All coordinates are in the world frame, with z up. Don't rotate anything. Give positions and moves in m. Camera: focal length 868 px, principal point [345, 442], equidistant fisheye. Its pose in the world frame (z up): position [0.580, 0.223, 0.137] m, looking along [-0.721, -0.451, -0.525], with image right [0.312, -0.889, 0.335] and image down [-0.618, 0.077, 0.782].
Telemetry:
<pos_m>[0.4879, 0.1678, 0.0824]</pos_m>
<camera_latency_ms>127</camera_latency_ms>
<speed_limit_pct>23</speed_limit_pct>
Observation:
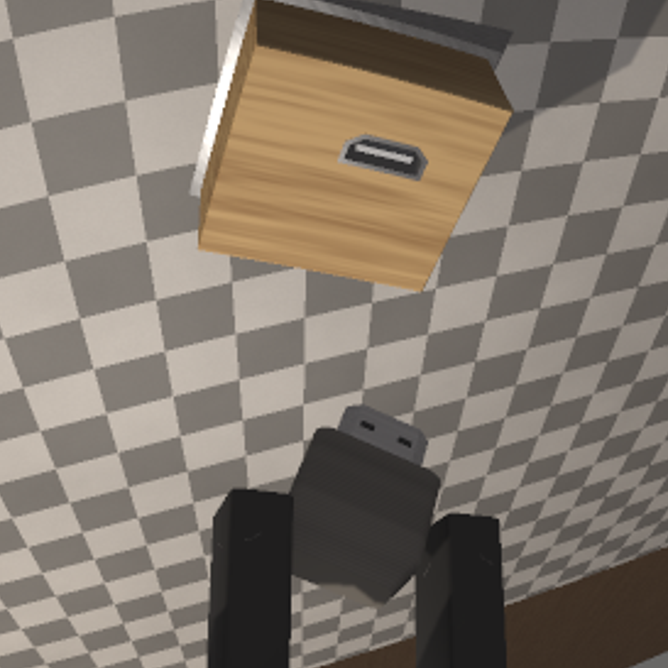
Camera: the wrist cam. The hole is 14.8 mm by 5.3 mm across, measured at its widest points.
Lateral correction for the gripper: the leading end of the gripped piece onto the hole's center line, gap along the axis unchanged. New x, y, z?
[0.5043, 0.1671, 0.0826]
